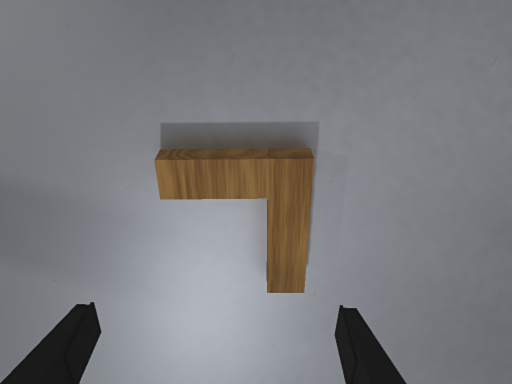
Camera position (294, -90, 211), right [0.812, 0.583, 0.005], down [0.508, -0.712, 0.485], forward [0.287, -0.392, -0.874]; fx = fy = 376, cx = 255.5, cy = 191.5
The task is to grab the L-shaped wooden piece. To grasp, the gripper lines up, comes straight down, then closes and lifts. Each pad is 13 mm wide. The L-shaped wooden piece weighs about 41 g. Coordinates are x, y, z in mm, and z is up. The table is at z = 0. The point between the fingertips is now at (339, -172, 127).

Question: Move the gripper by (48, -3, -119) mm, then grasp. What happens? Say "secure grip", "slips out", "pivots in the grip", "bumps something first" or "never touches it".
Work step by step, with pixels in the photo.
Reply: Open fingertips: (236, 204) and (354, 206)
Their height above the table: 7 mm
Way in: clear.
The fingers overlap it by 9 mm from their tips.
Width at the pads: 25 mm
Once gripped, the pads press on it head-on.
Weight: about 41 g
Center of mass: (260, 206), 17 mm horizontally from the middle of where it's gripped
The pads can hold that.
Answer: secure grip

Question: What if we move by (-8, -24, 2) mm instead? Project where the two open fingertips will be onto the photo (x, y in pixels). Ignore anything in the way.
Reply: (40, 354) and (270, 357)

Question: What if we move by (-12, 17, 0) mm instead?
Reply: (84, 265) and (345, 269)

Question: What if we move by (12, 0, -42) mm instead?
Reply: (160, 250) and (338, 252)

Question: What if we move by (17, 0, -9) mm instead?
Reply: (153, 317) and (368, 320)

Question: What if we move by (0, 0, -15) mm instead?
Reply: (113, 283) and (328, 286)
